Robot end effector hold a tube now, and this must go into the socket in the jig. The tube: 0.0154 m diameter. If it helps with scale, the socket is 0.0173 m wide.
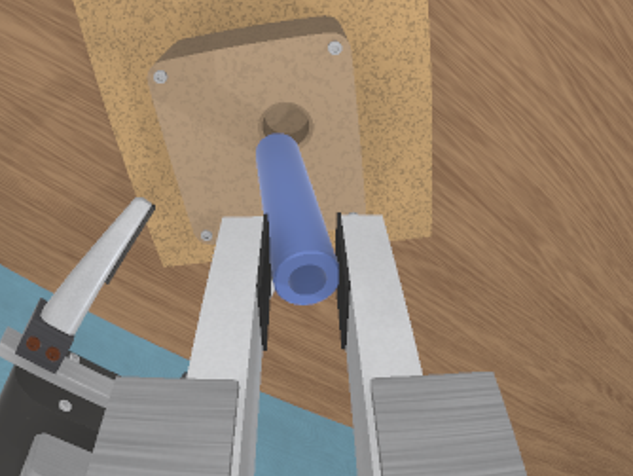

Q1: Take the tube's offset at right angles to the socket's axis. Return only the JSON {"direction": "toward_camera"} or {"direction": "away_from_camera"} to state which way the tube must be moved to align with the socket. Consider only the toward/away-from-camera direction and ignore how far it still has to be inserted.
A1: {"direction": "toward_camera"}

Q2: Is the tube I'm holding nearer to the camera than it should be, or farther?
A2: It's farther than it should be.

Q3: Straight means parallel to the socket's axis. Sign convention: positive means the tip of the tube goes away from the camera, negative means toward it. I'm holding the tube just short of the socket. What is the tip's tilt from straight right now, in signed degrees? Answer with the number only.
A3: 4

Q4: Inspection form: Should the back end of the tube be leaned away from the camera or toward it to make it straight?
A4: The back end should be leaned 4° away from the camera.

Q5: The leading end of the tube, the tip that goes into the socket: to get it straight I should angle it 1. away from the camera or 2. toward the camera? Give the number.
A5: 2

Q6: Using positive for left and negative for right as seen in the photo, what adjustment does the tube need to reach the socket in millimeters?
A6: -2.3 mm

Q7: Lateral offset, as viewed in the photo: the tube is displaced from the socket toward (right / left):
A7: Left

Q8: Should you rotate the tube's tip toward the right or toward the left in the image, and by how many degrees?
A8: Toward the right, 7°

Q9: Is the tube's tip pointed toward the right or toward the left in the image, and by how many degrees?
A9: Toward the left, 7°
